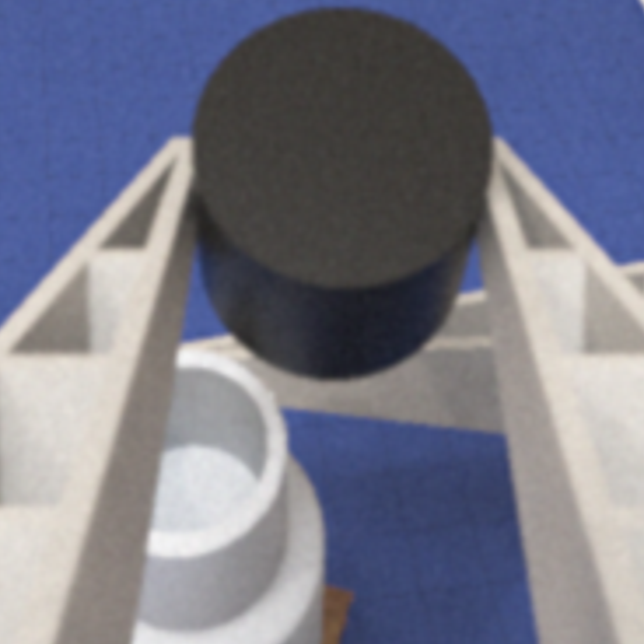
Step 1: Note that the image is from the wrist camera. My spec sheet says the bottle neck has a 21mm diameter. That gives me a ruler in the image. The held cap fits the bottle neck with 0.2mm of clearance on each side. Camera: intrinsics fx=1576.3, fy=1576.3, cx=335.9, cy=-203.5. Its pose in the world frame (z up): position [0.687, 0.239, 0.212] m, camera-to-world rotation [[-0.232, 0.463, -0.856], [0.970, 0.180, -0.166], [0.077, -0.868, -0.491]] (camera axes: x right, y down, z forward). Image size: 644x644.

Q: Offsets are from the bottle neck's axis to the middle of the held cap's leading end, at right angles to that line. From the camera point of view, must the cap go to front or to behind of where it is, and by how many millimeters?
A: To front, 4.0 mm
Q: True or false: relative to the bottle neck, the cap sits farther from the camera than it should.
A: True
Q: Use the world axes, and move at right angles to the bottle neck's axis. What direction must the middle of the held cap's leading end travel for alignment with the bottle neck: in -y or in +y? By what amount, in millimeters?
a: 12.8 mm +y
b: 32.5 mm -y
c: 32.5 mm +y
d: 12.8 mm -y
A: d
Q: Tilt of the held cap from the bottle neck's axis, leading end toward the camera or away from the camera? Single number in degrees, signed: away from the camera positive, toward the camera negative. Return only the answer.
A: 9
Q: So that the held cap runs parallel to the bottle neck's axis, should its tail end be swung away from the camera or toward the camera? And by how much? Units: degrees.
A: Away, 9 deg
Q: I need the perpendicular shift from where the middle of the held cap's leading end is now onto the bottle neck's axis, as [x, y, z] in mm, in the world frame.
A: [8.1, -12.8, -2.0]
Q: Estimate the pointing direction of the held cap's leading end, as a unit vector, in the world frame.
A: [-0.38, -0.06, -0.92]
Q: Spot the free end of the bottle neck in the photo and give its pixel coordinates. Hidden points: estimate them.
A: (182, 446)
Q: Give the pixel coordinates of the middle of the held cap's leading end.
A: (332, 246)
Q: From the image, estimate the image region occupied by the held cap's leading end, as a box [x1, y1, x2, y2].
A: [198, 125, 465, 381]
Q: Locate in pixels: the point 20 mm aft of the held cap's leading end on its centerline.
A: (342, 148)
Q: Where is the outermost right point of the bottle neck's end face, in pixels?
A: (283, 440)
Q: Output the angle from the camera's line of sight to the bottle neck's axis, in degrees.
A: 25 deg
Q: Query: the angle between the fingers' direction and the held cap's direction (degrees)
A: 48 deg
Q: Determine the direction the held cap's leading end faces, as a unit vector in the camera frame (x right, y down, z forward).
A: [-0.04, 0.62, 0.79]
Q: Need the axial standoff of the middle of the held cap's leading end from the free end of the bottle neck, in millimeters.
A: 28.9 mm
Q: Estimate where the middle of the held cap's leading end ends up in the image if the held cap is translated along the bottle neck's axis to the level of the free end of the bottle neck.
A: (326, 400)
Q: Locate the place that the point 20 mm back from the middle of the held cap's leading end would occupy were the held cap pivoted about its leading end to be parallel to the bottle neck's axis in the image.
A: (336, 113)
